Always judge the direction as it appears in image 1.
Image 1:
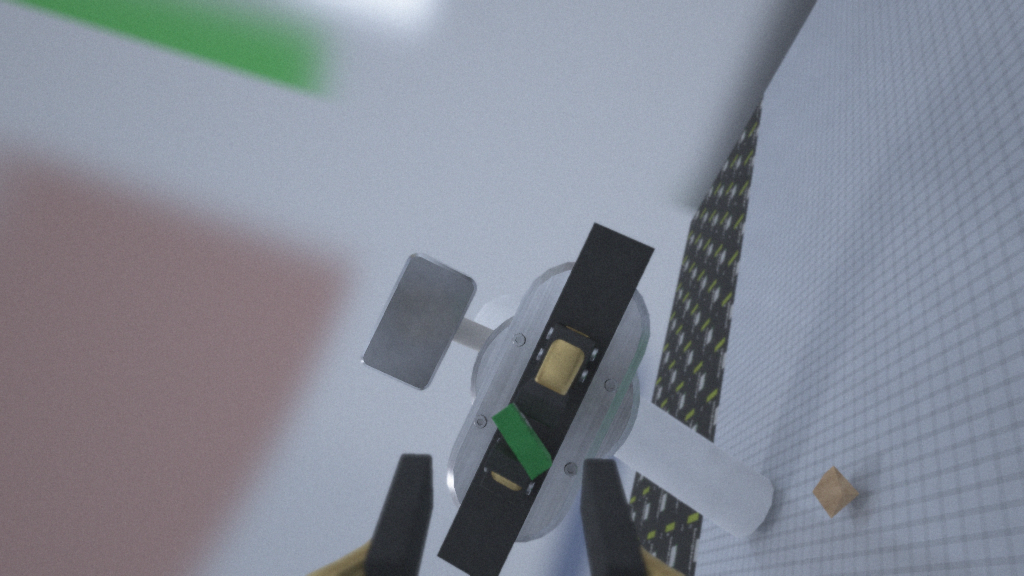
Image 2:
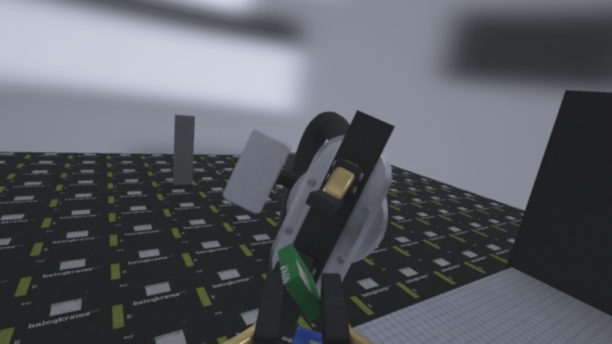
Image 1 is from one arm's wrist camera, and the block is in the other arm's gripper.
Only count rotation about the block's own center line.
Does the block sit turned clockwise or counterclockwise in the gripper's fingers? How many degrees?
Clockwise, 29.3°
